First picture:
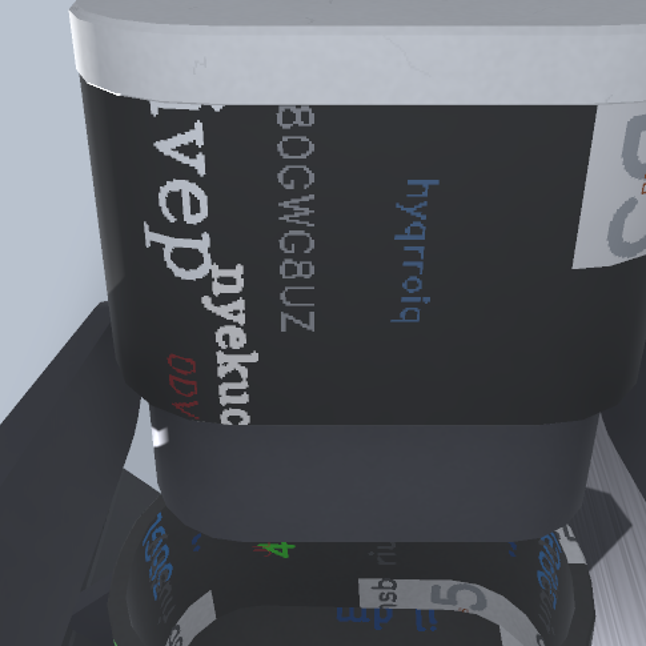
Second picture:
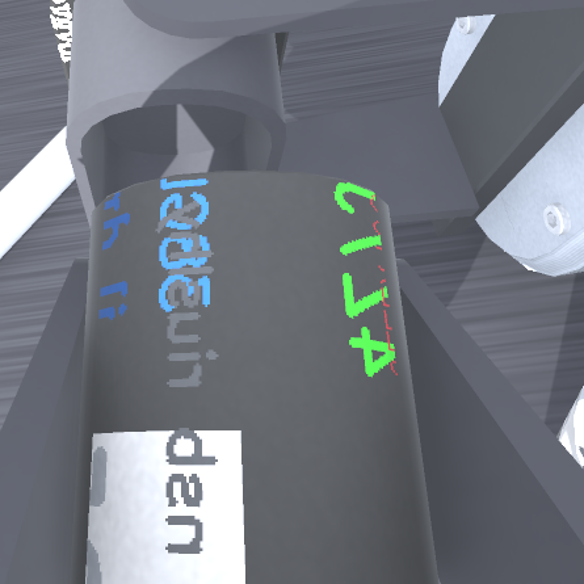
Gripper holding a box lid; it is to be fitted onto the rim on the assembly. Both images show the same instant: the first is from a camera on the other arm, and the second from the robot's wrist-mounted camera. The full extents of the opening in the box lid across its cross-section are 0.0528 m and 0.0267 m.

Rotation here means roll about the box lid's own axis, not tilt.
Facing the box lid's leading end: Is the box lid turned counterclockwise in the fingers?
No
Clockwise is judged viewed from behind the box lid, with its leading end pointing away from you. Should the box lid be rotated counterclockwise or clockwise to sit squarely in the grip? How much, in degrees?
4° clockwise
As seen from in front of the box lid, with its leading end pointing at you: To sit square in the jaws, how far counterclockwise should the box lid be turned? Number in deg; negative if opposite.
4
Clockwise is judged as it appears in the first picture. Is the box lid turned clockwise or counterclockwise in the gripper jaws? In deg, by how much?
4° clockwise
